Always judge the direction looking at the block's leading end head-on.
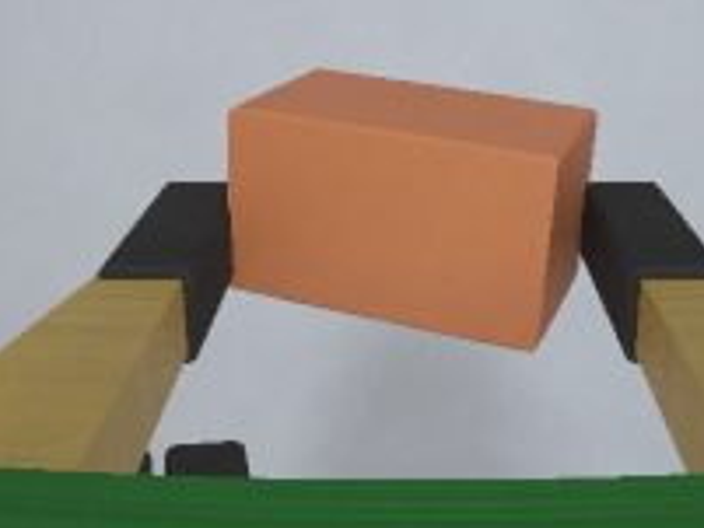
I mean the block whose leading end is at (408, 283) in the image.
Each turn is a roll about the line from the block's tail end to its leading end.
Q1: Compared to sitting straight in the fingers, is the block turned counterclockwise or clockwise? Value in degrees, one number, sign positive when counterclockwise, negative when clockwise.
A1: 19.3
